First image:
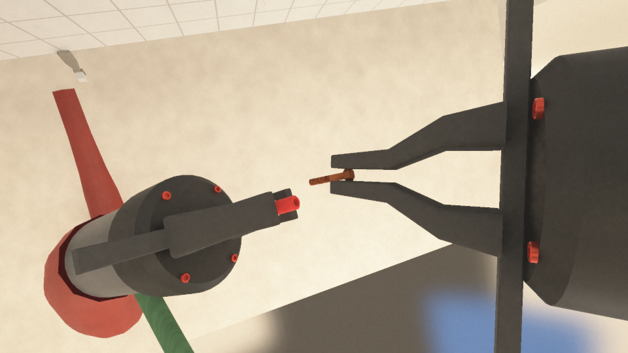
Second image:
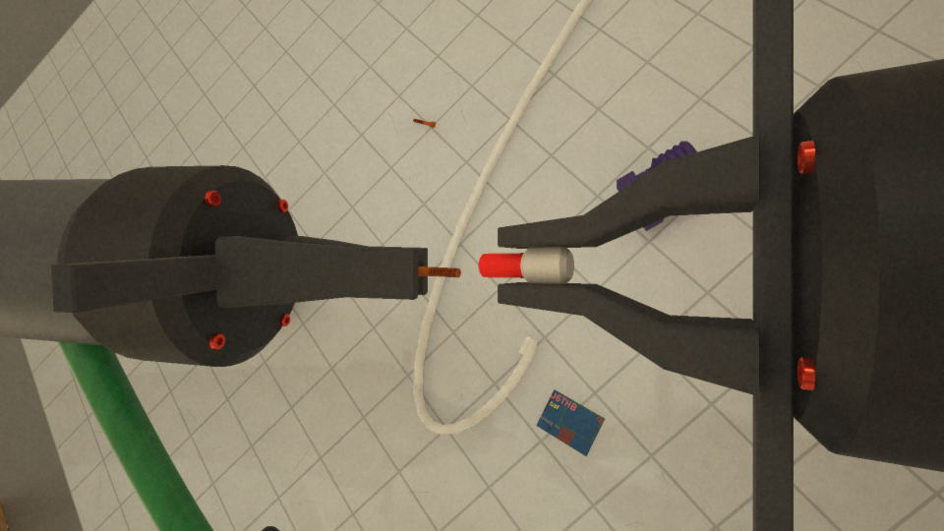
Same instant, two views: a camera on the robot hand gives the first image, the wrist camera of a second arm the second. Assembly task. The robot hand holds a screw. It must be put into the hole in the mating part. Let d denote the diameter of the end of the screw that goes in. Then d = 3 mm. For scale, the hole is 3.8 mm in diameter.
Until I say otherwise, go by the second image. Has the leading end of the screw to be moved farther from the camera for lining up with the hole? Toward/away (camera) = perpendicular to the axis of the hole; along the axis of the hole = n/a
no
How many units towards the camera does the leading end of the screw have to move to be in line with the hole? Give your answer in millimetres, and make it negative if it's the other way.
6
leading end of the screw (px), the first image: [310, 182]
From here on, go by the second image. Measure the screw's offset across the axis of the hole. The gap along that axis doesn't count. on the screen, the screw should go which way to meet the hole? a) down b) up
b
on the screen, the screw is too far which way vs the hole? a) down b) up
a
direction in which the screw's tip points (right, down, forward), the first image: [-0.86, 0.18, 0.48]
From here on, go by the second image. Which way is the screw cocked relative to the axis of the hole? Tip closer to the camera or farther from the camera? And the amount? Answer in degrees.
farther, 6°
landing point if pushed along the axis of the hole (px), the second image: [493, 273]
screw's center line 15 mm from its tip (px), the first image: [341, 176]
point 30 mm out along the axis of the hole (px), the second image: [398, 265]
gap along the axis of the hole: 12 mm
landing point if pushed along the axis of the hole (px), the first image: [289, 189]
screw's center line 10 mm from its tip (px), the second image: [430, 271]
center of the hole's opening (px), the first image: [296, 202]
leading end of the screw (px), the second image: [459, 272]
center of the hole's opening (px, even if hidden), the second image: [483, 265]
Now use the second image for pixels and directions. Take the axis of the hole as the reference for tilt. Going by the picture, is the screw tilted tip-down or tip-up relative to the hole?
tip-down
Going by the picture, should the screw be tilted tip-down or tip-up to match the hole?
tip-up
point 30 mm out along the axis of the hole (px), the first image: [354, 185]
